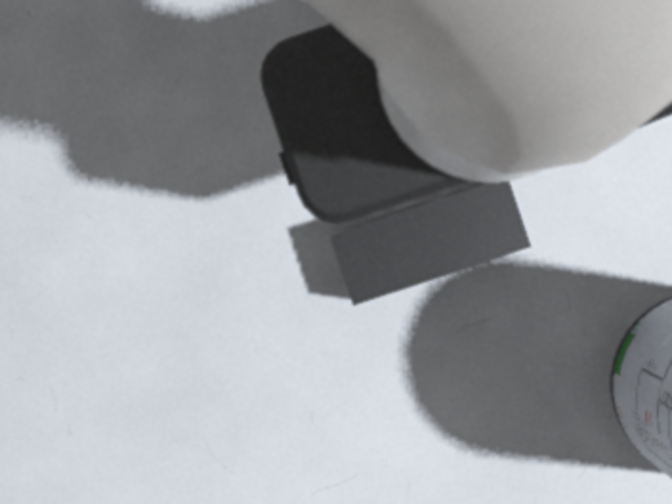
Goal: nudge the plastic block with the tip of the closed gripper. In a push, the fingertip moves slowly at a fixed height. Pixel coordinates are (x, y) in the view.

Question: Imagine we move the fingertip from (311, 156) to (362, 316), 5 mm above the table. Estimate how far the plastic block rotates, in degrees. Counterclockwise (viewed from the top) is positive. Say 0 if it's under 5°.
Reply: 57
